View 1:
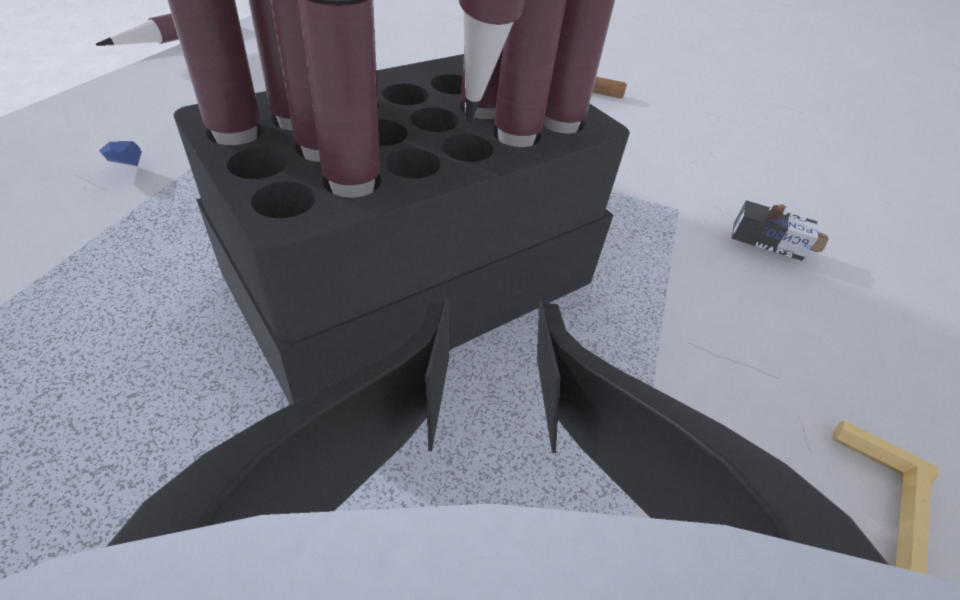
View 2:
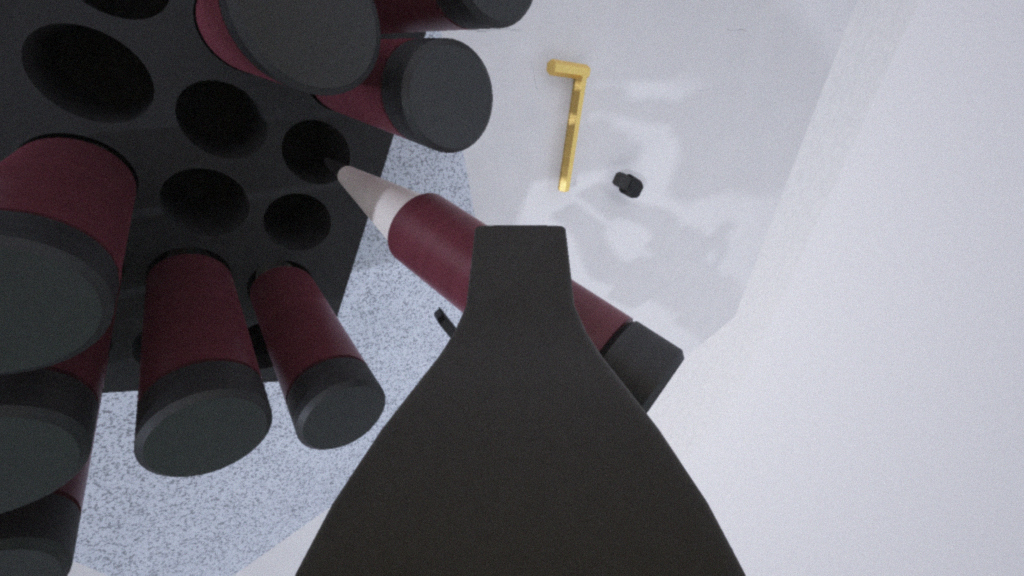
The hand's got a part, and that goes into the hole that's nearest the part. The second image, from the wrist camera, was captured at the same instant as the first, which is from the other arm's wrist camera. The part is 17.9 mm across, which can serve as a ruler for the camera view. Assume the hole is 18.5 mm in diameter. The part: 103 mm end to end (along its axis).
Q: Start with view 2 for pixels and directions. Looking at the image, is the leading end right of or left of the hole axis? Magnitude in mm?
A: 0.3 mm left
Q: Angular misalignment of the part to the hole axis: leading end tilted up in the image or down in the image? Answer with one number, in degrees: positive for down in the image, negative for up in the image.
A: -12
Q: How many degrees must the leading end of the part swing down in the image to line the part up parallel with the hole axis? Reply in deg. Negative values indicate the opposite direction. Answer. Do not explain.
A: 12
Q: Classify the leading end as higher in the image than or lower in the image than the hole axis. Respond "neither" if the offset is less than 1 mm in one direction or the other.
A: neither
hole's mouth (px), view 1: x=467, y=147
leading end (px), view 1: x=469, y=120
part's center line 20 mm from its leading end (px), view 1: x=478, y=71
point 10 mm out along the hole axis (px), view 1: x=469, y=121
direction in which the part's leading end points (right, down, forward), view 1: [-0.16, 0.47, 0.87]
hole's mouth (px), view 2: x=317, y=153
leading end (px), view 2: x=326, y=160
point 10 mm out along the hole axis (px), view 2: x=327, y=160
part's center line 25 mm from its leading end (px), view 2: x=378, y=198
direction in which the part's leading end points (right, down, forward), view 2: [-0.74, -0.52, 0.43]
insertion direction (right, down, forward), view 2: [-0.63, -0.42, 0.65]
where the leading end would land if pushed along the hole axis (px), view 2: x=316, y=153
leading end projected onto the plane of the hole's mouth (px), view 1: x=466, y=147
